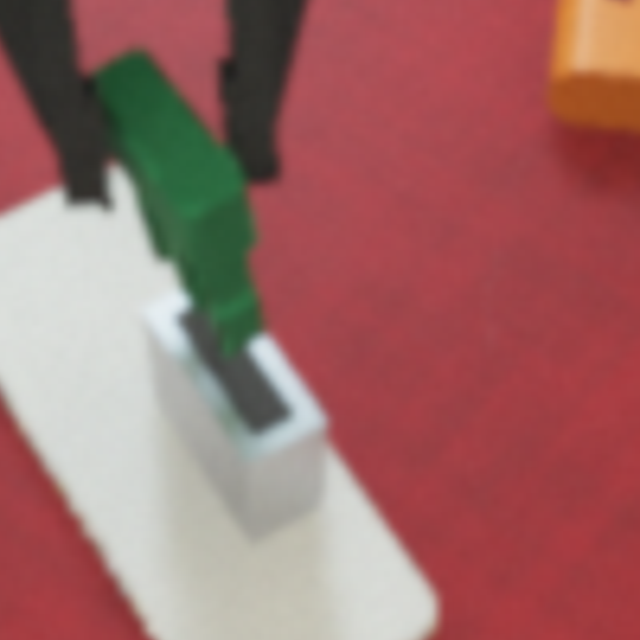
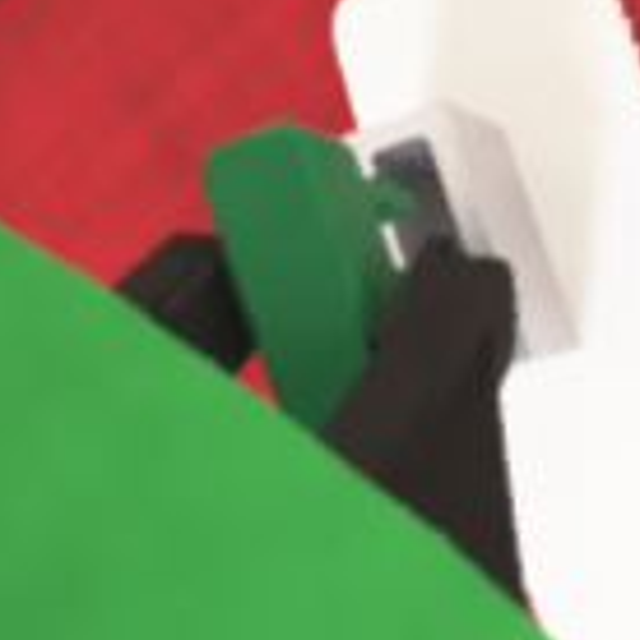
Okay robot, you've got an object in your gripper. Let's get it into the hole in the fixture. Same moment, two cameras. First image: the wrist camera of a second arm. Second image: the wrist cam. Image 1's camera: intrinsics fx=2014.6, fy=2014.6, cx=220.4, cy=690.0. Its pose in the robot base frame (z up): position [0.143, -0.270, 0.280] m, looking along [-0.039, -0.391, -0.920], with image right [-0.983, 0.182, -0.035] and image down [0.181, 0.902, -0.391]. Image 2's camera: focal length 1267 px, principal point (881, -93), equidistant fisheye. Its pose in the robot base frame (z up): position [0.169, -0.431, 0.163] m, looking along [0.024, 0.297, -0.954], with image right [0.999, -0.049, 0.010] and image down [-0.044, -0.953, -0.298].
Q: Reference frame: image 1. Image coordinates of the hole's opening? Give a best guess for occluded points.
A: (233, 365)
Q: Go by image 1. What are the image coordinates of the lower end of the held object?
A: (209, 293)
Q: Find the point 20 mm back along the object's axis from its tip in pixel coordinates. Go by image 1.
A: (185, 208)
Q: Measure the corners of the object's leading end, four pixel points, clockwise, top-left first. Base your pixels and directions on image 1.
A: (151, 255), (191, 231), (268, 333), (227, 358)
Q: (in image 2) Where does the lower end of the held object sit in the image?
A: (418, 300)
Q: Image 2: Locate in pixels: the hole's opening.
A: (431, 246)
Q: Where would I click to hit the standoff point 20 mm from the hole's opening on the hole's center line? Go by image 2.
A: (362, 236)
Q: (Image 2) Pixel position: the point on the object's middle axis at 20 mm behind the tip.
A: (365, 305)
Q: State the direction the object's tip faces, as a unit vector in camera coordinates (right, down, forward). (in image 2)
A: [-0.13, 0.28, 0.95]
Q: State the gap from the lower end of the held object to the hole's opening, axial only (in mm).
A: 10 mm
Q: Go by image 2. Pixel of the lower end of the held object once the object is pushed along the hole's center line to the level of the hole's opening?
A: (449, 301)
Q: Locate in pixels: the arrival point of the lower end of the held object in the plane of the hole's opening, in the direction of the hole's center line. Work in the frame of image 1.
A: (211, 333)
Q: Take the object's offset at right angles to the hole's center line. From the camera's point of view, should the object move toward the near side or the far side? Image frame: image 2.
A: Toward the far side.
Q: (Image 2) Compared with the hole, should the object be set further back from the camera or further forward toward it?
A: Further back
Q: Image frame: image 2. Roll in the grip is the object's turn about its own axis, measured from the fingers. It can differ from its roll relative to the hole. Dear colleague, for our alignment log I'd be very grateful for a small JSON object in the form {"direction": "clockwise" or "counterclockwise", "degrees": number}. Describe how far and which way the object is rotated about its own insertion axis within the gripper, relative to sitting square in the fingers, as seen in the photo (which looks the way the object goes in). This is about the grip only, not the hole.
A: {"direction": "counterclockwise", "degrees": 23}
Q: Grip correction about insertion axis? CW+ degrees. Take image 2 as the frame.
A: +23°
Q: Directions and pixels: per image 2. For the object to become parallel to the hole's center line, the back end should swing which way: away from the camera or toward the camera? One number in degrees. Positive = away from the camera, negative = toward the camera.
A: 7
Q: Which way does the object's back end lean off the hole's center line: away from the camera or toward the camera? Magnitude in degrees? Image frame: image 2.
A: toward, 7°
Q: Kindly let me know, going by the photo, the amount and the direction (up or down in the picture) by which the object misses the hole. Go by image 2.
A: Down, 6 mm
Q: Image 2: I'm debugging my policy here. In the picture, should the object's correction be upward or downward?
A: Upward
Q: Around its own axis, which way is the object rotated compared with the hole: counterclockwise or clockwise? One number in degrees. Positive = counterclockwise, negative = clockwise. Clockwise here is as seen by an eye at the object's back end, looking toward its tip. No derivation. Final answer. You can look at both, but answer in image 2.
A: 1
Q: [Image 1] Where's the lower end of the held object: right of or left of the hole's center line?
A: left
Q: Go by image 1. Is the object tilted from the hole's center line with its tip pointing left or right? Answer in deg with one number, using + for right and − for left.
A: 7
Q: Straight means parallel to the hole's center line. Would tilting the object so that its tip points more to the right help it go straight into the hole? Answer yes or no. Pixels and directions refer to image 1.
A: no
